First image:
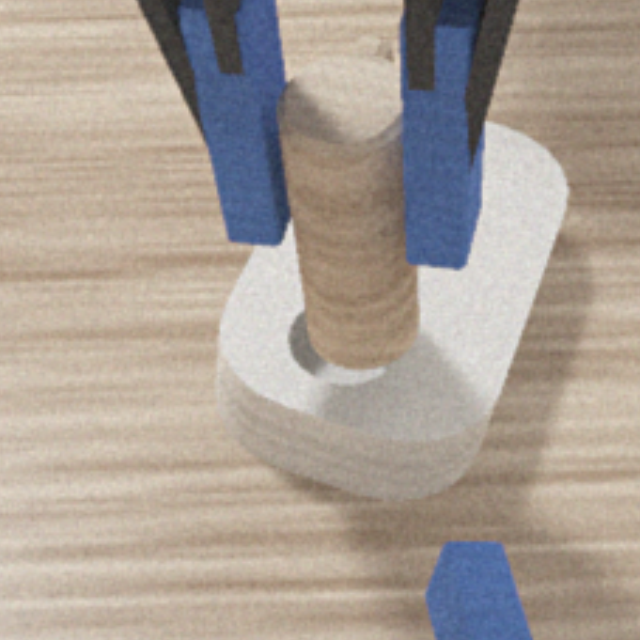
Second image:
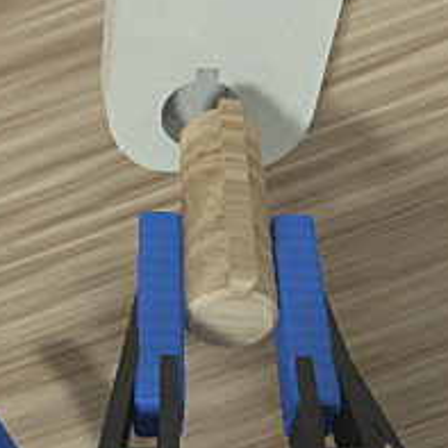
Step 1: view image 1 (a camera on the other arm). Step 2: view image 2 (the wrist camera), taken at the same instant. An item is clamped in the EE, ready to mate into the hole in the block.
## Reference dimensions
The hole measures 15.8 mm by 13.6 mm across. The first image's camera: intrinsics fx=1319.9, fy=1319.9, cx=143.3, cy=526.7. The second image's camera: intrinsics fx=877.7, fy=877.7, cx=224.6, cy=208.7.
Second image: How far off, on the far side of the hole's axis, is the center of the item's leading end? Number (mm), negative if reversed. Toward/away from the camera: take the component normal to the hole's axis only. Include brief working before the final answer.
The second image: tip at (219, 136), hole at (200, 114)
The first image: tip at (363, 328), hole at (342, 341)
Let g be the gap along the axis, d the offset away from the second image's camera, and s the offset to the right in the second image
s ≈ 1.8 mm
In the second image it looks 4.4 mm out along the axis: 0.58 g + 0.81 d - 0.01 s = 4.4
In the first image it looks 1.9 mm out along the axis: 0.64 g - 0.75 d + 0.19 s = 1.9
Solving: g = 4.8 mm, d = 2.0 mm
Answer: 2.0
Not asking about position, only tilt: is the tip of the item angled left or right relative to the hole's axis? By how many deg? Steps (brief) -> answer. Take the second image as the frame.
Tip at (219, 136)
30 mm back along its center line: (228, 276)
If it were straight, that would be at (263, 257)
The difference has a component of 39.4 px left
At about 7.02 px/mm, that's 39.4 / 7.02 = 5.6 mm
Its back end leans asin(5.6 / 30) = 11° that way, so its tip points right
Answer: right, 11 degrees
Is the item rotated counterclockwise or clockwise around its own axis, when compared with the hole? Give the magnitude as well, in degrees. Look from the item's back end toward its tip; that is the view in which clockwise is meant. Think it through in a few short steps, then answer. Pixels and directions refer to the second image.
Across its tip, its midline runs from (185, 131) to (252, 140)
Matched to the hole, that would run from (185, 132) to (253, 139)
So it's rolled about 2° clockwise
Answer: clockwise, 2 degrees
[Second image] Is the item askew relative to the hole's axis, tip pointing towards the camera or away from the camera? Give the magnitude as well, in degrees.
towards, 4 degrees
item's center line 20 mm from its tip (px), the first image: (354, 221)
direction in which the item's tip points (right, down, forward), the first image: [0.19, 0.45, 0.87]
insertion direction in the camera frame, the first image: [0.01, 0.52, 0.86]
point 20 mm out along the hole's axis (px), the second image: (225, 187)
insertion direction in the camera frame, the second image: [-0.21, -0.63, 0.74]
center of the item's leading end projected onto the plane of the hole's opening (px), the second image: (213, 119)
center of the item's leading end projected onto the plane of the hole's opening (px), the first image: (358, 353)
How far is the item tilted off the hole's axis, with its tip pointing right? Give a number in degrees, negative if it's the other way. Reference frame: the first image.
9
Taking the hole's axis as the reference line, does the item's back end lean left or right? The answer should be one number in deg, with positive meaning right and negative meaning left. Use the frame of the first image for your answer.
-9
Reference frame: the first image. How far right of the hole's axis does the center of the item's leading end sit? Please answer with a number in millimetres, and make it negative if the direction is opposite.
2.2
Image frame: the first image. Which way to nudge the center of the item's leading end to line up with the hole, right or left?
left
